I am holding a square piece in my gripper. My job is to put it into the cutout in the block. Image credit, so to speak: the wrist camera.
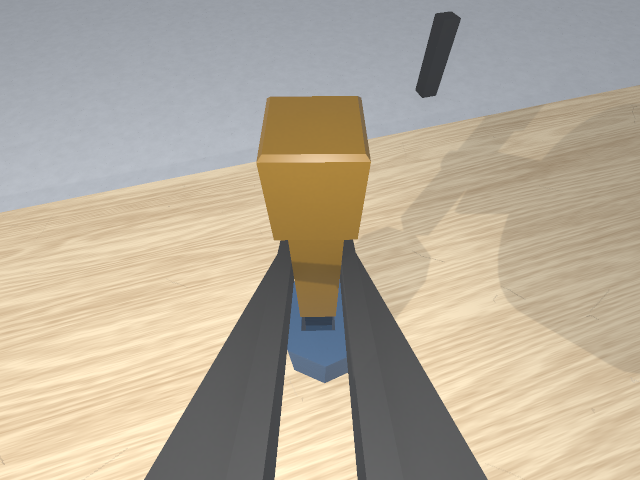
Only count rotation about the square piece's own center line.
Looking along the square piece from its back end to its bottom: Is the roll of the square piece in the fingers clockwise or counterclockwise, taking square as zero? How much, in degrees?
0.0°
